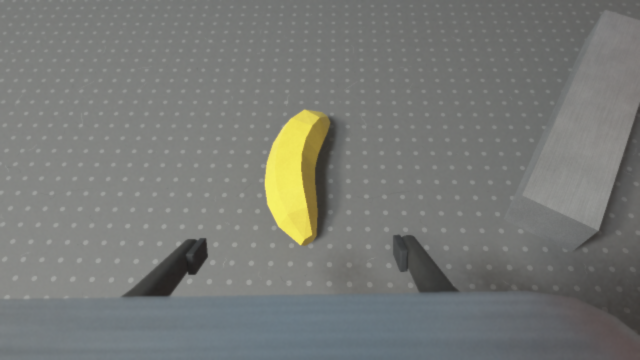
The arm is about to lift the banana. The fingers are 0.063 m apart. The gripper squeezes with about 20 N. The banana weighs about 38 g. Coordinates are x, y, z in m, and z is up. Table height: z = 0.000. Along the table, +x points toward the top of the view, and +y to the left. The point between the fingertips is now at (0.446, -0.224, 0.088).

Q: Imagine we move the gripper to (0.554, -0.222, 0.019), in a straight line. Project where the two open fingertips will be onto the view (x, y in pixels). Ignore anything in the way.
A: (258, 129) and (360, 127)

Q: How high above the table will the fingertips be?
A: 0.019 m

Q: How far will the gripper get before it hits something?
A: All the way
